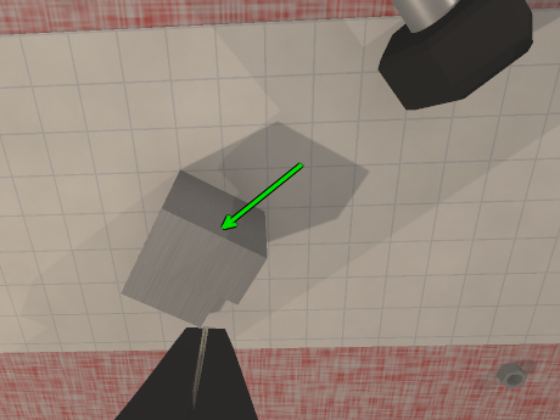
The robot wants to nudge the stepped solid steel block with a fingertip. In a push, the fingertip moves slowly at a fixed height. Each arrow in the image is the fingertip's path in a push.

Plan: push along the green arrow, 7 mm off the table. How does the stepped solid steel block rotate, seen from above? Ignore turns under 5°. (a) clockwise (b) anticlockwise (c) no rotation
a
